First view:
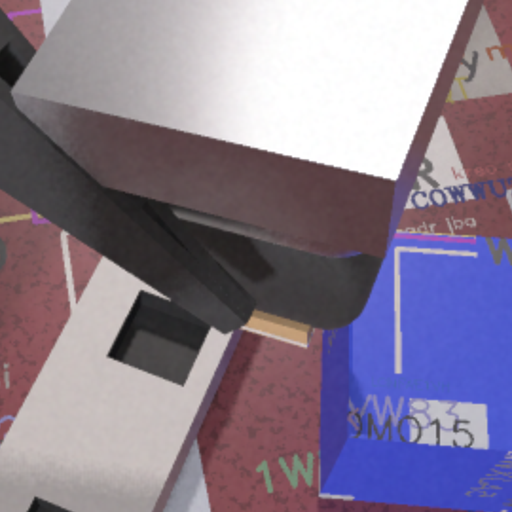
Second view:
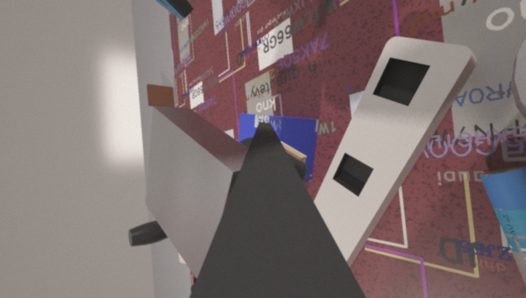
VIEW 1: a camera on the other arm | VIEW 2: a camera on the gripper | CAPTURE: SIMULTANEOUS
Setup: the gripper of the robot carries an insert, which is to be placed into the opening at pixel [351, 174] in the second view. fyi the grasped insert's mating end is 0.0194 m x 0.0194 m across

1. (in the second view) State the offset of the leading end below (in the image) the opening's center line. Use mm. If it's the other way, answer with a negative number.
-13.1
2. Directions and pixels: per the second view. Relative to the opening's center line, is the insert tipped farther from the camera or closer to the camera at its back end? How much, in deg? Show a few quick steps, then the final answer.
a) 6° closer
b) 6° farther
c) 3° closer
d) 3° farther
If it were straight, the insert would be seen about 42° from end-on
It's seen about 36° from end-on
Its back end leans 42 - 36 = 6° closer to the camera, so its leading end points farther from the camera
Answer: a
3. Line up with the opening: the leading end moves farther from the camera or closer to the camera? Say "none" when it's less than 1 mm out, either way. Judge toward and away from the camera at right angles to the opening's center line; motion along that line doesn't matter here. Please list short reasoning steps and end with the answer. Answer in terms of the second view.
The second view: leading end at (292, 161), opening at (351, 174)
The first view: leading end at (277, 306), opening at (161, 336)
Let g be the gap along the axis, d the offset away from the second view's camera, and s the offset downward in the second view
s ≈ -13.1 mm
In the second view it looks 30.5 mm out along the axis: 0.48 g + 0.87 d + 0.08 s = 30.5
In the first view it looks 24.0 mm across the axis (right is positive): 0.97 d - 0.23 s = 24.0
Solving: g = 26.5 mm, d = 21.6 mm
Answer: closer
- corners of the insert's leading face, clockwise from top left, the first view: (256, 269), (323, 287), (299, 345), (231, 325)
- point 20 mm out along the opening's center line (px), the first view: (159, 294)
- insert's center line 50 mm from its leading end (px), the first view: (268, 131)
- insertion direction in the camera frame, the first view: [0.01, 0.41, 0.91]
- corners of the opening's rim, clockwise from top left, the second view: (344, 152), (373, 168), (358, 197), (332, 178)
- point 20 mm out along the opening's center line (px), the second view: (333, 178)
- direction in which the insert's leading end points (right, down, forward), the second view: [0.67, -0.13, 0.73]
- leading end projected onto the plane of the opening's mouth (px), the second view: (318, 158)
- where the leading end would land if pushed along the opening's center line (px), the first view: (265, 362)
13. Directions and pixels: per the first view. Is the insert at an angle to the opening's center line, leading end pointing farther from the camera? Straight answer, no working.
no
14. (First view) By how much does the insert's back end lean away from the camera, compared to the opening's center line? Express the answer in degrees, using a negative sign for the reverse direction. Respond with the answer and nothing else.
3
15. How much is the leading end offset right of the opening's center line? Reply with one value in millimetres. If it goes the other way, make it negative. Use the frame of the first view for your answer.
24.8
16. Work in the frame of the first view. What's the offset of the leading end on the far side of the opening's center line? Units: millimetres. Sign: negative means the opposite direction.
-4.6
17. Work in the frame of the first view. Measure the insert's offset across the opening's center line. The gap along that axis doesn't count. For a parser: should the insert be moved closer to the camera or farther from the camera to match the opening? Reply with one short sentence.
It should be moved farther from the camera.
